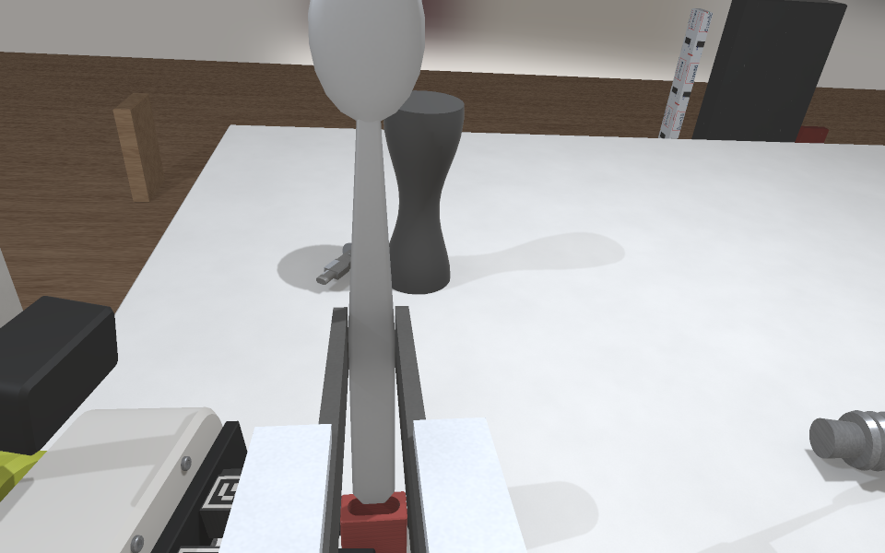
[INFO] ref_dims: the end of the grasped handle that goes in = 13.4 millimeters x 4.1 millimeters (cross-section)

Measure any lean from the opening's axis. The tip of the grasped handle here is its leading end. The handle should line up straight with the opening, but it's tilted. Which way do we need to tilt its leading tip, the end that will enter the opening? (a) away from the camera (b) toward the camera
a
